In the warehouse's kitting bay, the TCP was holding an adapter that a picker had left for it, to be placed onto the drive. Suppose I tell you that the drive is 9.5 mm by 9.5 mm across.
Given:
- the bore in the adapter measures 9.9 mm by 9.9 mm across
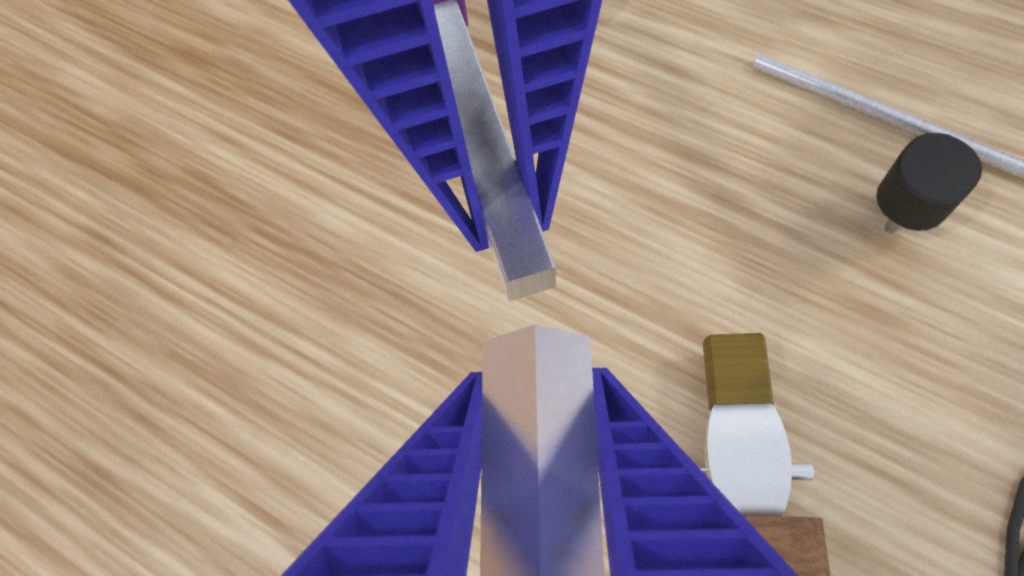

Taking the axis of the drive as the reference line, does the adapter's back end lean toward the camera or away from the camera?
toward

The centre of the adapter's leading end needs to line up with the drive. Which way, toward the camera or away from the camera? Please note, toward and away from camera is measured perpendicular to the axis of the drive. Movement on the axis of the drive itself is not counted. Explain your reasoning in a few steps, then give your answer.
Leading end at (537, 349), drive at (531, 285)
Gap along the axis ≈ 13.0 mm
Pushed straight on, it lands at (514, 283)
Its miss has a component of 6.5 px toward the camera
Scale that way ≈ 2.06 px/mm
Offset = 6.5 / 2.06 = 3.2 mm
Answer: away

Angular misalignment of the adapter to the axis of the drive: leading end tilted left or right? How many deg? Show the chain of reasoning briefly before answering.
Leading end at (537, 349)
30 mm back along its center line: (541, 526)
If it were straight, that would be at (596, 520)
The difference has a component of 52.7 px left
At about 6.37 px/mm, that's 52.7 / 6.37 = 8.3 mm
Its back end leans asin(8.3 / 30) = 16° that way, so its leading end points right
Answer: right, 16°

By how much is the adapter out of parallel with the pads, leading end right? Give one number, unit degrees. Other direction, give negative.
0
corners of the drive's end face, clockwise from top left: (505, 282), (556, 266), (556, 287), (508, 302)
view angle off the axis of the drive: 68°
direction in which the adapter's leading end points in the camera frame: [-0.01, -0.88, 0.48]
